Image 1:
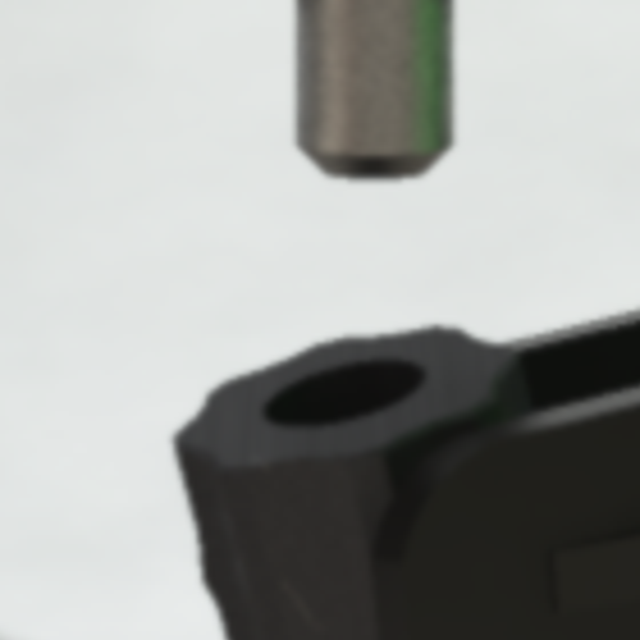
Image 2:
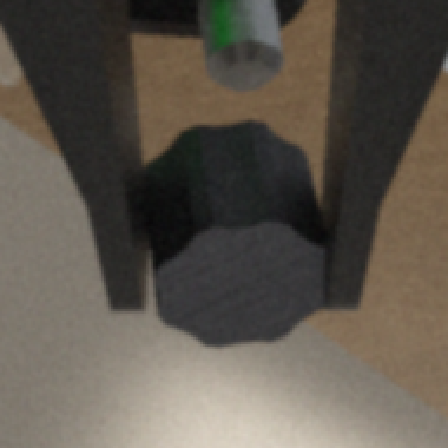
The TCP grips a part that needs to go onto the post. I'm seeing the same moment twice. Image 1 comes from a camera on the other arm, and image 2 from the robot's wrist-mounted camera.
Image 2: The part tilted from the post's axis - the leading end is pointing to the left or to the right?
left
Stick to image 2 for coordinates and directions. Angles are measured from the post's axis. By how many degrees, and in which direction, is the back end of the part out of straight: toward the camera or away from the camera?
15°, toward the camera
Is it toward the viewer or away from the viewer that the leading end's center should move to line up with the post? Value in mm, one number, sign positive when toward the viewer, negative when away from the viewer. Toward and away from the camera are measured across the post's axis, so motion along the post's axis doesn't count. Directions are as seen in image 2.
3
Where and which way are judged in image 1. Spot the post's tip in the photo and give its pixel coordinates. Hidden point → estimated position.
(374, 173)
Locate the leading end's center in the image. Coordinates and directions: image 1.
(344, 392)
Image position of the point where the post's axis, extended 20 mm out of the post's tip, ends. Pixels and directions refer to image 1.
(374, 542)
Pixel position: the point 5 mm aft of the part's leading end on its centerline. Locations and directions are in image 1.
(366, 480)
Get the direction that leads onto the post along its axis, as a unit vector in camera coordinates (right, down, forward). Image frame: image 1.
[0.00, -0.99, -0.13]
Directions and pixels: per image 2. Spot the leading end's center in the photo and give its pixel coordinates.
(225, 184)
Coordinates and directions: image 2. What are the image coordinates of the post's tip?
(246, 76)
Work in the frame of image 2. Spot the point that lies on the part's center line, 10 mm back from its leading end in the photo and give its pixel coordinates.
(237, 251)
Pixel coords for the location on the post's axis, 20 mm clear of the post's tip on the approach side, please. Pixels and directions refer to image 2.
(269, 240)
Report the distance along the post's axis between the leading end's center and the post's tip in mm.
11 mm
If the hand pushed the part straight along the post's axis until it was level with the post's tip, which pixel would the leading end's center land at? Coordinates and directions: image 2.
(214, 99)
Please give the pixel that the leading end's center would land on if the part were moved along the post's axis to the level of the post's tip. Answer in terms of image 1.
(343, 185)
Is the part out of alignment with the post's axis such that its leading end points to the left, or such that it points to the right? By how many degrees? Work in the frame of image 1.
13° left
